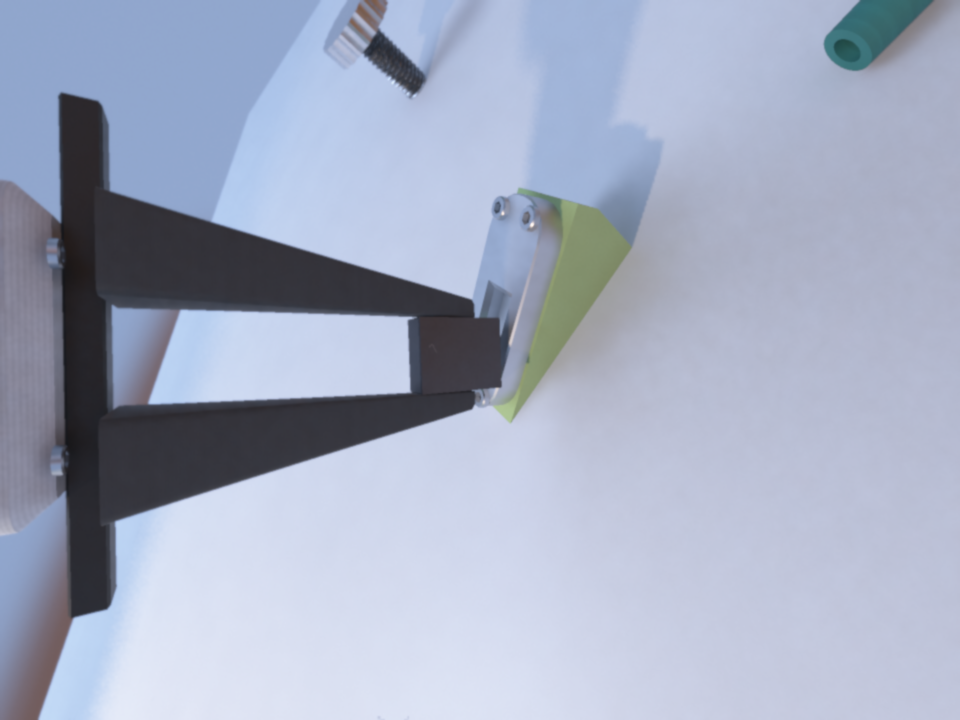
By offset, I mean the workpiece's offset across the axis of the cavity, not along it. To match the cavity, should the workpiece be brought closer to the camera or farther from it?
Farther
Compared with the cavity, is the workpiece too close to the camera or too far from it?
Too close
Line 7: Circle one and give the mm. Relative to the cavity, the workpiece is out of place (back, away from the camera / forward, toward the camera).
Forward, toward the camera, 6 mm
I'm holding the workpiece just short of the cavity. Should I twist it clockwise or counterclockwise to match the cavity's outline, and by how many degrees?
Clockwise, 26 degrees.
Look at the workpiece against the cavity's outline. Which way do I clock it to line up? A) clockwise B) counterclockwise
A
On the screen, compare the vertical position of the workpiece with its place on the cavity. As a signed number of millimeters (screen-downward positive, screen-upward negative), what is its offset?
+8 mm
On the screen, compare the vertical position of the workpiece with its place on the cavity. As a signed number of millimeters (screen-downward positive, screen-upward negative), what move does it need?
-8 mm
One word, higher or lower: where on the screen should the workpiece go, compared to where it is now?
higher
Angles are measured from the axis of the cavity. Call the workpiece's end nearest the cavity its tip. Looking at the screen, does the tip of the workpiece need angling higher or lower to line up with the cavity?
Lower
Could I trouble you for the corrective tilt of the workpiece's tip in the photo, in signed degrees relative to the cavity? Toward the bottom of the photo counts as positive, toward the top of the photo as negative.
+2°
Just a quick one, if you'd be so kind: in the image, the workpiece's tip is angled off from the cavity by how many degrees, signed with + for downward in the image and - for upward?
-2°
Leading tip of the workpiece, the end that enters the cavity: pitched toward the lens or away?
Toward the lens
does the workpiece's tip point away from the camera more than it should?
no
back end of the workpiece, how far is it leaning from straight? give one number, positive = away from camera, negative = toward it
+4°
